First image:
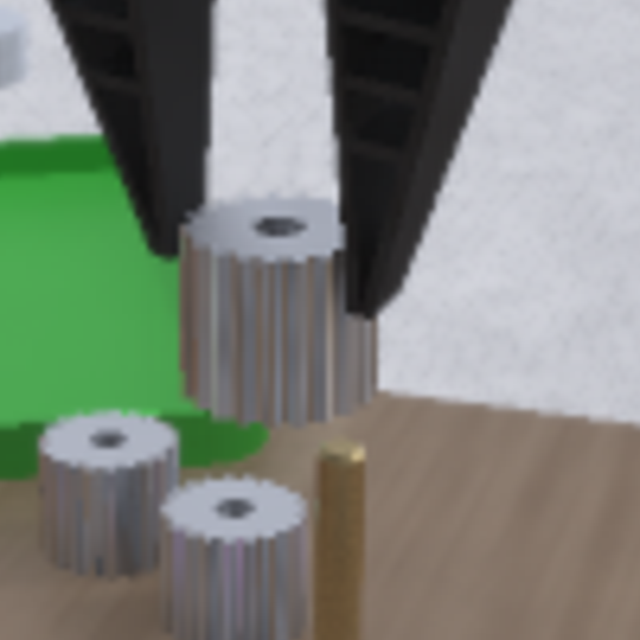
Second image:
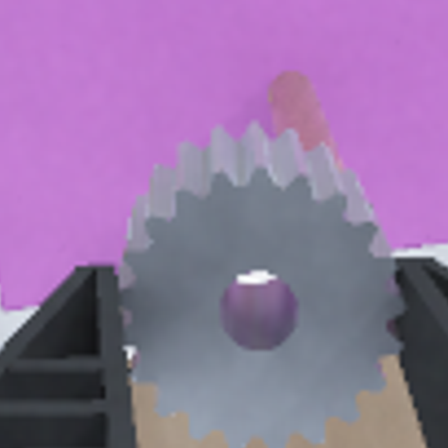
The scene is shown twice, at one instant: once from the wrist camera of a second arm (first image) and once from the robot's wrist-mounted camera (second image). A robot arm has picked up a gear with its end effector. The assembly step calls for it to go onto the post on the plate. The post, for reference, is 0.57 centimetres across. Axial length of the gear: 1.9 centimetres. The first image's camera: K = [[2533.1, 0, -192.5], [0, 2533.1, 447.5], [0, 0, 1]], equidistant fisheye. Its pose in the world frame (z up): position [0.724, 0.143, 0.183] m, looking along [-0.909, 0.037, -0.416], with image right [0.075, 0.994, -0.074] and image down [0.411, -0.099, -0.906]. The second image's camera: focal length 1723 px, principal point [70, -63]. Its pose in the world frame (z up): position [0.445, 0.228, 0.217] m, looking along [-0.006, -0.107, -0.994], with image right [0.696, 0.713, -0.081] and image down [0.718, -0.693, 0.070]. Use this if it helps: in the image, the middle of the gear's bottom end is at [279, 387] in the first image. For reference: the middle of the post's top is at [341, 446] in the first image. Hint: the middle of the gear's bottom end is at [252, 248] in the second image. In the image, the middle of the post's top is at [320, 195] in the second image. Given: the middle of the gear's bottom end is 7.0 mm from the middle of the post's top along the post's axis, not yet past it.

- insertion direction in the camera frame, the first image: [0.07, 0.91, 0.42]
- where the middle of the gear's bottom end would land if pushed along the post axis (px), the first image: [278, 445]
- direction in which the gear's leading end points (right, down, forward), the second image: [0.08, -0.07, 0.99]
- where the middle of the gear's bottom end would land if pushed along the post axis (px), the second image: [250, 229]
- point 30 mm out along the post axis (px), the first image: [343, 191]
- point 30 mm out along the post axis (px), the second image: [347, 286]
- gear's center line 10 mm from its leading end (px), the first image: [279, 303]
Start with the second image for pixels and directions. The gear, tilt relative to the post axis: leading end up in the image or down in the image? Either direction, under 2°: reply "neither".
neither
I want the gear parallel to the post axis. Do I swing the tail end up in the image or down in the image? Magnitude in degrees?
0°
